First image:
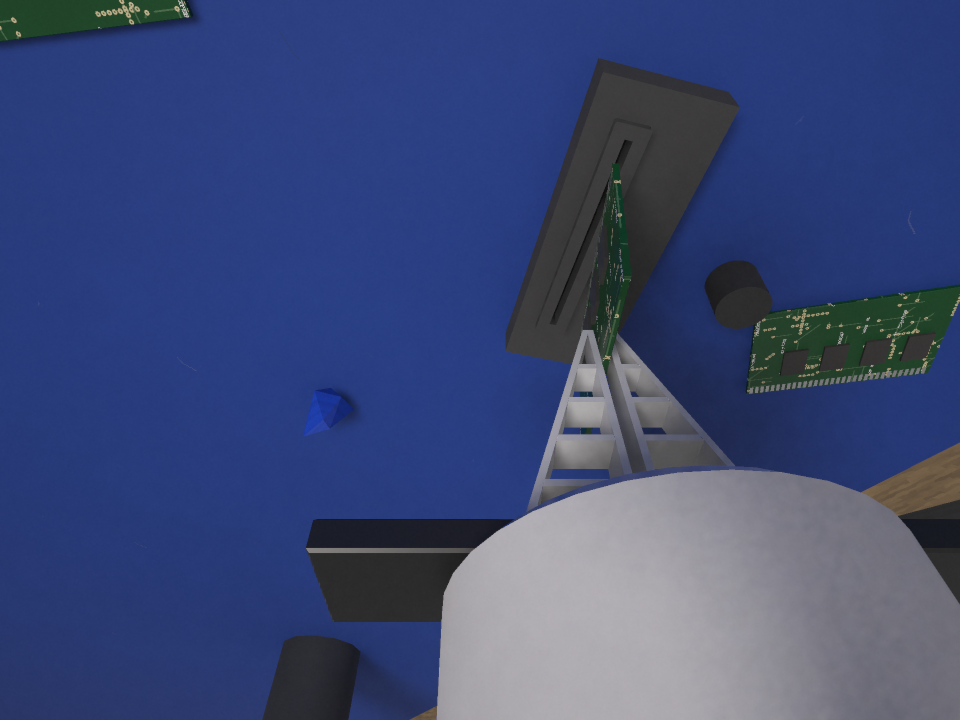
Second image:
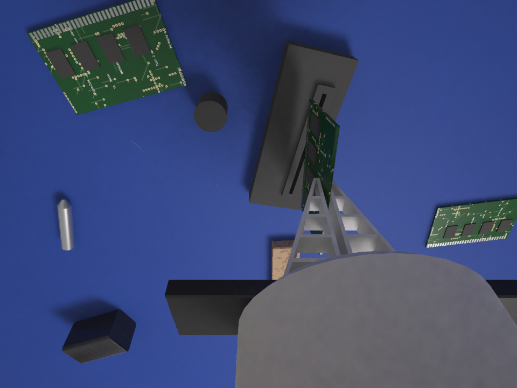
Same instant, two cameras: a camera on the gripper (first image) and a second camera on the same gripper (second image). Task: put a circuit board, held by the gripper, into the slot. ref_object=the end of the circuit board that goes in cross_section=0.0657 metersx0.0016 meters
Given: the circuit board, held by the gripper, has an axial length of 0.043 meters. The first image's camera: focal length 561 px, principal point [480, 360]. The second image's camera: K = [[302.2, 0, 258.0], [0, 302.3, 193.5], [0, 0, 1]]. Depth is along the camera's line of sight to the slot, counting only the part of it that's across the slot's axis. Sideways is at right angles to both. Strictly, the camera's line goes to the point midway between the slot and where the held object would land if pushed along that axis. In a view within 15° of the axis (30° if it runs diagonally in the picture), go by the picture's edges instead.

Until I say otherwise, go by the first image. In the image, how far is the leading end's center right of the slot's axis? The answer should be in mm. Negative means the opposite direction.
2
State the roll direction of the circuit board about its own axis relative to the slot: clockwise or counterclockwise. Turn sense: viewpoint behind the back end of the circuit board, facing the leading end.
counterclockwise
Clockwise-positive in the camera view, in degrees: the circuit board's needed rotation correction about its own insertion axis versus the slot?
12°
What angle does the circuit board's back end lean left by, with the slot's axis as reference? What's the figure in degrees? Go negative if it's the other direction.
4
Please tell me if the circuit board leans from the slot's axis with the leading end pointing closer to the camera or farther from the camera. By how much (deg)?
closer, 4°
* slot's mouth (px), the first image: [585, 244]
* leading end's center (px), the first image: [595, 266]
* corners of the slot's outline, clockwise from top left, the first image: [623, 141], [632, 143], [556, 324], [549, 322]
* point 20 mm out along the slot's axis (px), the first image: [591, 284]
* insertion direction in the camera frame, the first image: [0.05, -0.70, 0.71]
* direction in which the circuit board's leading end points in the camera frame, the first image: [0.10, -0.75, 0.65]
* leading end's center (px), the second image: [305, 158]
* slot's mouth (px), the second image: [305, 149]
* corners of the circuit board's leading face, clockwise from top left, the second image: [308, 101], [312, 101], [303, 205], [300, 205]
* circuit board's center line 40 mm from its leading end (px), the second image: [326, 195]
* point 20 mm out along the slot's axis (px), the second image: [312, 166]
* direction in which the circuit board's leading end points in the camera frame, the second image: [-0.10, -0.52, 0.85]
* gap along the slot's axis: 11 mm
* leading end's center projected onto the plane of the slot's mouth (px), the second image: [302, 149]
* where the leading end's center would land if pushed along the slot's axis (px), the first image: [592, 245]
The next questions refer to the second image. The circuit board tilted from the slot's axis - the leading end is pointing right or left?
left
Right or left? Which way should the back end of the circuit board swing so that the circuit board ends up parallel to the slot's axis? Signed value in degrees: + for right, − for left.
-5
